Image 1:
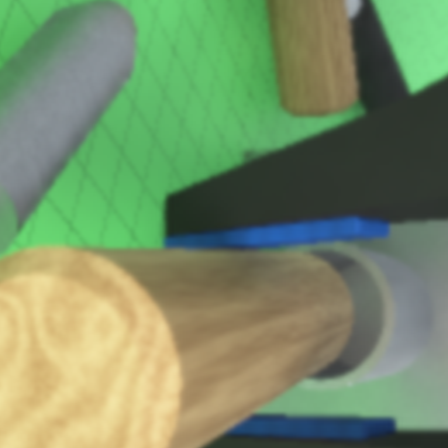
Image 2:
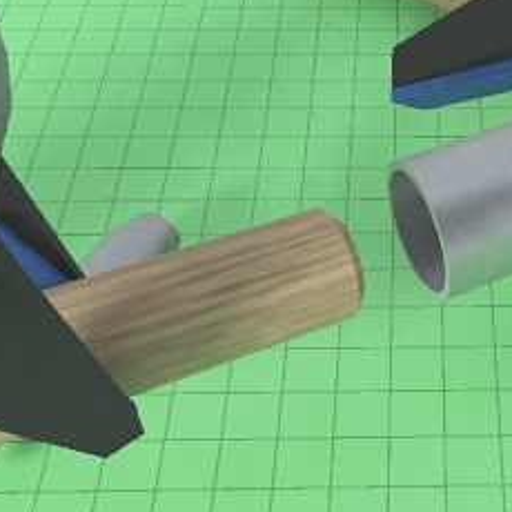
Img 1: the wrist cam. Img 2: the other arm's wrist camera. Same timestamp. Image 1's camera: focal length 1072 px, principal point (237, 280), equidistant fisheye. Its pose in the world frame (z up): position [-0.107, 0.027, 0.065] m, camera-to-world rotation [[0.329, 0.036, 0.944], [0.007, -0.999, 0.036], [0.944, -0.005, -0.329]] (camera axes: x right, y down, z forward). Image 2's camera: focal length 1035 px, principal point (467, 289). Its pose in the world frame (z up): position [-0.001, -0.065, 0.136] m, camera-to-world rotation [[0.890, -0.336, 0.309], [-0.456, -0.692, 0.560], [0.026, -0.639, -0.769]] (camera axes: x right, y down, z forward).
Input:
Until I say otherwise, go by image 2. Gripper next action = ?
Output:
Tilt the held shaft's back end 7° to the far side, pivoting on its tip. Then slide it straight in.
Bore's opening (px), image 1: (320, 314)
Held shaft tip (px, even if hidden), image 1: (293, 313)
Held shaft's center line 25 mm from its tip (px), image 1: (252, 324)
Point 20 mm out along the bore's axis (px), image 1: (280, 313)
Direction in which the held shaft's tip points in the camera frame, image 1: [0.23, -0.02, 0.97]
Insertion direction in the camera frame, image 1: [0.33, 0.04, 0.94]
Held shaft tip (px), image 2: (343, 259)
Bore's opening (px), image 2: (416, 231)
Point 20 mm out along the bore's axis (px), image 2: (287, 277)
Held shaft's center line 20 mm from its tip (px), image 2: (209, 304)
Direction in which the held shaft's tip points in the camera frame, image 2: [0.85, -0.31, 0.42]
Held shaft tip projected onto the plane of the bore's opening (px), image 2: (416, 234)
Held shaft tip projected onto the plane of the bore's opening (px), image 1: (315, 313)
